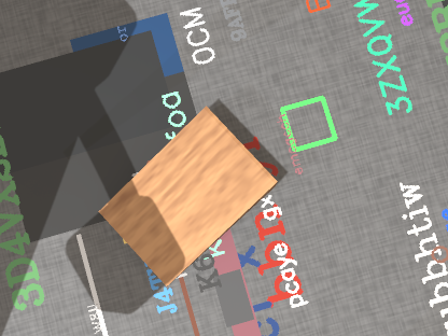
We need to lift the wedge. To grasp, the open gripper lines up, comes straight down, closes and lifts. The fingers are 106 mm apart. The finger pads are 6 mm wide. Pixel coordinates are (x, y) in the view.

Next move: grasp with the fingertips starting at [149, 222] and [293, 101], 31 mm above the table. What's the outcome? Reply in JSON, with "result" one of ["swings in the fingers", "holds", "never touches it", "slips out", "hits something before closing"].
{"result": "never touches it"}
